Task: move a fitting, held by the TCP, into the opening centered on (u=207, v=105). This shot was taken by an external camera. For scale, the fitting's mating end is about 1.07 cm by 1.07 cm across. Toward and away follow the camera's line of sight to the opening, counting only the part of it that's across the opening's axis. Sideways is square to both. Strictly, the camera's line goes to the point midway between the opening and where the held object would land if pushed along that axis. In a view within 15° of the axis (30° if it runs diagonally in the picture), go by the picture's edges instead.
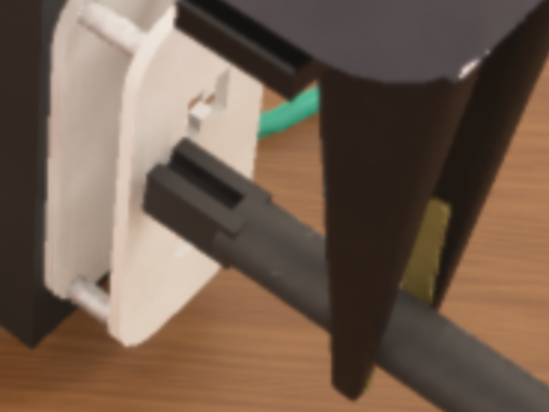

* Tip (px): (162, 173)
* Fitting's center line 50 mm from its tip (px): (416, 344)
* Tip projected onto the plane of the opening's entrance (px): (156, 168)
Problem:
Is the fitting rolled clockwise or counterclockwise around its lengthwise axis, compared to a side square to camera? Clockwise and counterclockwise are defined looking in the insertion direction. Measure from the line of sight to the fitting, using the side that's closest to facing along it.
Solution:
Clockwise
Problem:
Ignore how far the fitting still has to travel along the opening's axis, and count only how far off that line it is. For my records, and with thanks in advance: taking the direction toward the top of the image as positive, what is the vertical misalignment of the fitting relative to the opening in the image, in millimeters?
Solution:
-14.0 mm
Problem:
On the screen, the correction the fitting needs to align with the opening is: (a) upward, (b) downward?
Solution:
(a) upward
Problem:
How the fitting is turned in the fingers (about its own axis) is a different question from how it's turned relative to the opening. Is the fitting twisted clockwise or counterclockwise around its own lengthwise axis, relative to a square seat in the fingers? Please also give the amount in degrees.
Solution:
0 deg
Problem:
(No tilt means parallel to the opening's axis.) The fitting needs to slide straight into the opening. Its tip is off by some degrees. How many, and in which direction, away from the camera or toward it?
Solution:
4 degrees, toward the camera.
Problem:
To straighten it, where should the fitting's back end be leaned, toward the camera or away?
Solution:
It should be leaned toward the camera.
